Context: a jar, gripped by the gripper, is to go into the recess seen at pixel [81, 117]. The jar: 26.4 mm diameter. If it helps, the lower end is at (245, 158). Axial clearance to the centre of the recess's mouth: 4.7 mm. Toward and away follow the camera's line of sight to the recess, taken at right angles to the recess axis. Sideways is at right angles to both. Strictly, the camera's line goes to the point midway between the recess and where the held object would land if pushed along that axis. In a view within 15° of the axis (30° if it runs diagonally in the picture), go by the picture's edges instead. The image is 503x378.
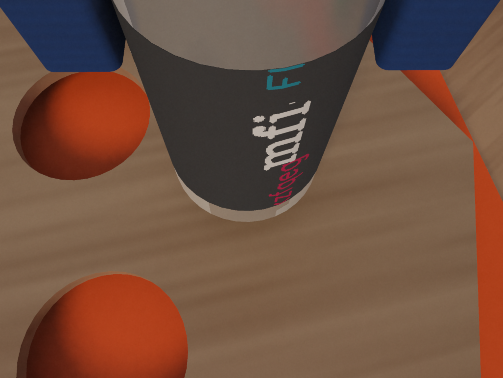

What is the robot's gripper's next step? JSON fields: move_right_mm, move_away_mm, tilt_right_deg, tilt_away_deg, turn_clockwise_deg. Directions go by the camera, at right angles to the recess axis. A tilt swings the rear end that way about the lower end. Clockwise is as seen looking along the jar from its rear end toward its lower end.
{"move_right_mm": -26.4, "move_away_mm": 25.7, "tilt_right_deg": -1, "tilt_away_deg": -1, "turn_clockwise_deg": 0}
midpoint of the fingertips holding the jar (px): (248, 23)
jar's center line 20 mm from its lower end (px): (246, 96)
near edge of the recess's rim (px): (102, 173)
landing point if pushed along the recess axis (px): (246, 168)
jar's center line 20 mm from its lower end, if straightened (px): (244, 98)
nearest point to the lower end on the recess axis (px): (72, 104)
